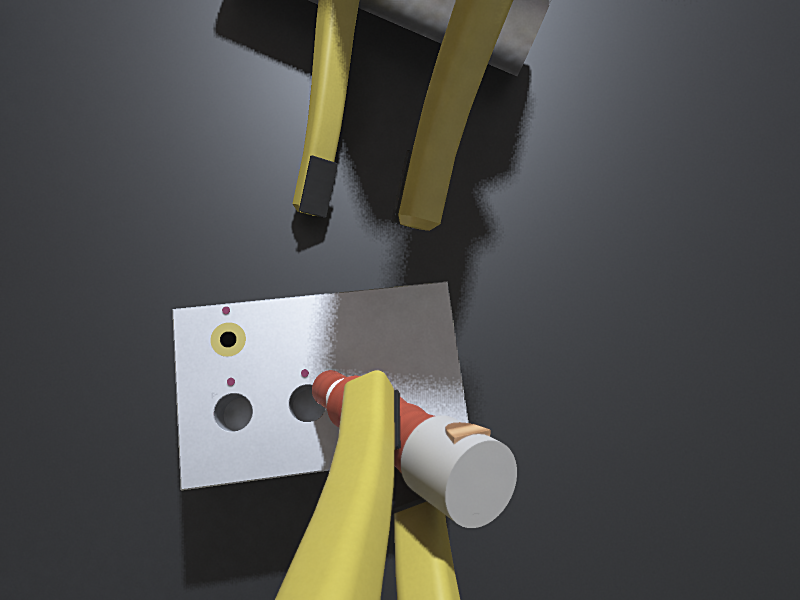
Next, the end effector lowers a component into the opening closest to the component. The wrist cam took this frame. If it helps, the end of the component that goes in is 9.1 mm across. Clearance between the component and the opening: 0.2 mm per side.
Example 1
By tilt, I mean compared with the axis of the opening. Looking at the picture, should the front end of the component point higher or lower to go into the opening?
lower

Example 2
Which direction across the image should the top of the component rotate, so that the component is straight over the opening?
Left

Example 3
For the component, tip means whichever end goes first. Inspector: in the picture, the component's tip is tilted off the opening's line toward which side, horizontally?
Left

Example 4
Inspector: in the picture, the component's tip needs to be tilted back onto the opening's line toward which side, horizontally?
Right

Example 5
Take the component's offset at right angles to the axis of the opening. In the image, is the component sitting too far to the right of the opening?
Yes

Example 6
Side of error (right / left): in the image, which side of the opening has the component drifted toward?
Right

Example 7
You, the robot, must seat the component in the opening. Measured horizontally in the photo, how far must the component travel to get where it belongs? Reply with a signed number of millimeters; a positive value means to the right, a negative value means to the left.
-5 mm

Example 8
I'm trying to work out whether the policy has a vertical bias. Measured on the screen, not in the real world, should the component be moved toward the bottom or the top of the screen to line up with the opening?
Bottom
